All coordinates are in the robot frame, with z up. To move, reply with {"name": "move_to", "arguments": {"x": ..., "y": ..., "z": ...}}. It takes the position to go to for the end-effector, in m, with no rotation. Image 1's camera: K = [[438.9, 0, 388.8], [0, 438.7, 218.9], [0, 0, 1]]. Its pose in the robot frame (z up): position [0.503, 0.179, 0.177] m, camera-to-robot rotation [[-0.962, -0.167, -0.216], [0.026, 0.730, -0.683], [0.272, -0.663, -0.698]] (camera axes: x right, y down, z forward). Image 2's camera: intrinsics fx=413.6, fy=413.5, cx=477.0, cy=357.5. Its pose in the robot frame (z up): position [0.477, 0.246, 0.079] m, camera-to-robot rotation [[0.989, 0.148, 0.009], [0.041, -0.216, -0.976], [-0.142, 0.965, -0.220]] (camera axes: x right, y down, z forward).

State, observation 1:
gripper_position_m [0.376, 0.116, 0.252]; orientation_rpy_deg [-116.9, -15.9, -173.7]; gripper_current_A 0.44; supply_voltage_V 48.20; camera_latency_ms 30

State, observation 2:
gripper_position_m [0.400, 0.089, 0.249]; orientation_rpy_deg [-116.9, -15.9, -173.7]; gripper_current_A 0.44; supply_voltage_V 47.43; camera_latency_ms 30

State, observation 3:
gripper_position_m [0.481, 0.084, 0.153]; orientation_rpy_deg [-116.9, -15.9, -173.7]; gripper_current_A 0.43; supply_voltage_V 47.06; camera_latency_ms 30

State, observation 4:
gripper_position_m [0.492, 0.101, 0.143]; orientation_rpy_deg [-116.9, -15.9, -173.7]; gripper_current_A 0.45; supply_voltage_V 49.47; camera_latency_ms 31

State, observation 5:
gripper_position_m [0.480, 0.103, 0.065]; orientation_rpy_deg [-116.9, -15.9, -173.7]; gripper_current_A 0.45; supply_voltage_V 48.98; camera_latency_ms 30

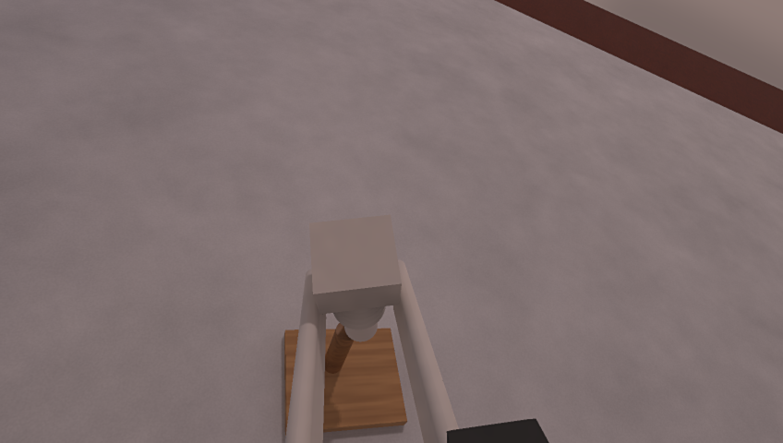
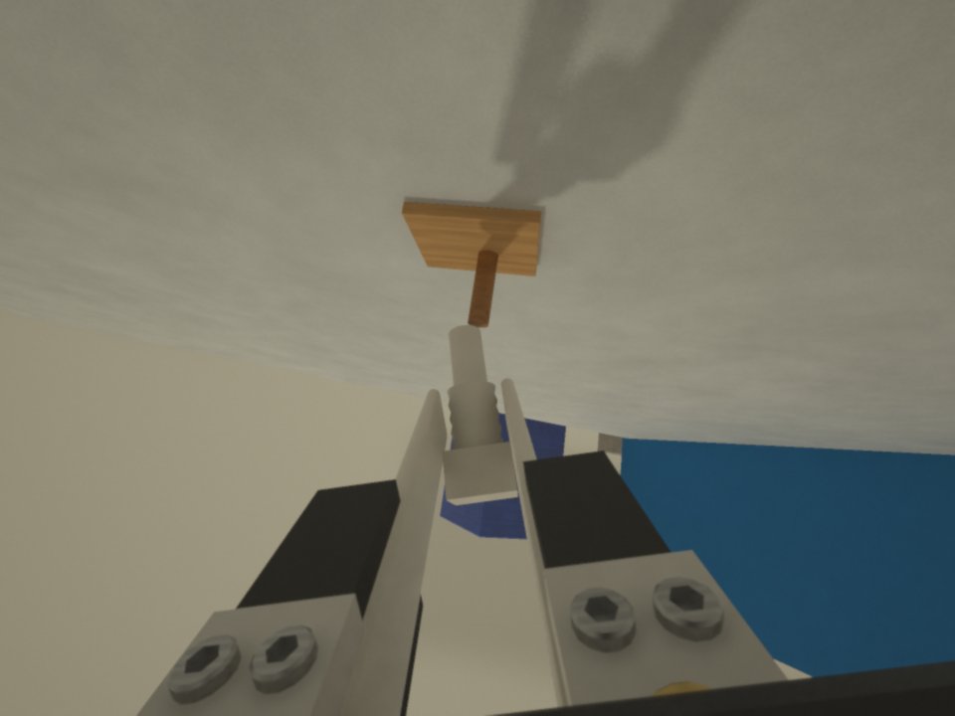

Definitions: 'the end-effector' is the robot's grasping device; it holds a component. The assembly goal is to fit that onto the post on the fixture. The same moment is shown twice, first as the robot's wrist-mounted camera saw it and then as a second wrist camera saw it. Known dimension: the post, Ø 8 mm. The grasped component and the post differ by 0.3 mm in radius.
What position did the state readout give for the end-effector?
[0.480, 0.103, 0.065]
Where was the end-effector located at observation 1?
[0.376, 0.116, 0.252]
